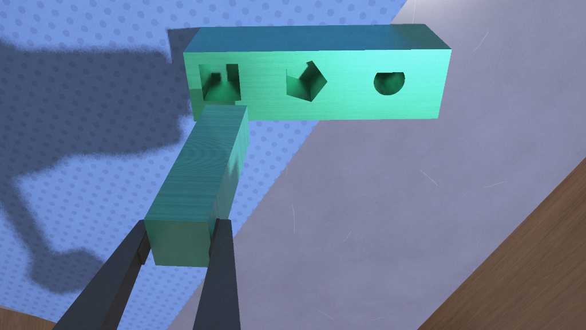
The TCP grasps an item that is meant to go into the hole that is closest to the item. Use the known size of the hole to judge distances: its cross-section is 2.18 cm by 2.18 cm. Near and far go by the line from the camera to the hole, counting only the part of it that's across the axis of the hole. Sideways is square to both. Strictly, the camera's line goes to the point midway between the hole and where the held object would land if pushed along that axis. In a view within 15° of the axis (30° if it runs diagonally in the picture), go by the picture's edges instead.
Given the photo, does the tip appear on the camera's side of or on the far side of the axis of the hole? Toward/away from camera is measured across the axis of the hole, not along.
far side
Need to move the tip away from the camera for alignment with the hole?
no
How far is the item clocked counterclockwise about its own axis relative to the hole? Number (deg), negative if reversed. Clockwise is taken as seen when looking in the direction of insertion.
-1
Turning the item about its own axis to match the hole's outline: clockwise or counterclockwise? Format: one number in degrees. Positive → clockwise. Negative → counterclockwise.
-1
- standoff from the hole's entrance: 25.0 mm
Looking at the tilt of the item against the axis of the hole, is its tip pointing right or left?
right
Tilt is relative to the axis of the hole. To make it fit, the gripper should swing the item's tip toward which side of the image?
Left
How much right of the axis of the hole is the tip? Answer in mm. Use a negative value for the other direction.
+11.0
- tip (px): x=228, y=123
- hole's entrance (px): x=220, y=82
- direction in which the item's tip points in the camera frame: [0.05, -0.55, 0.83]
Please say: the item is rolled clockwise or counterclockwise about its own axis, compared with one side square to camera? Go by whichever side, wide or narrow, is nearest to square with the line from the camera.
counterclockwise
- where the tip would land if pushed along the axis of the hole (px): x=233, y=104
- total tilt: 3 degrees
